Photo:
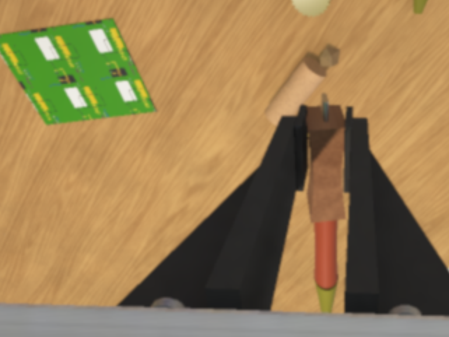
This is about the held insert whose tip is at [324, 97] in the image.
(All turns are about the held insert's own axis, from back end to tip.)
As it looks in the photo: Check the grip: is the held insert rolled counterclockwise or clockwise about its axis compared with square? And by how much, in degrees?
12° counterclockwise

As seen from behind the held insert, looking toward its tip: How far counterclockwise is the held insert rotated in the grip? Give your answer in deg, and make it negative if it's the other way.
-12

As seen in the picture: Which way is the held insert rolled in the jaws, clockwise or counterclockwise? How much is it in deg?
12° counterclockwise
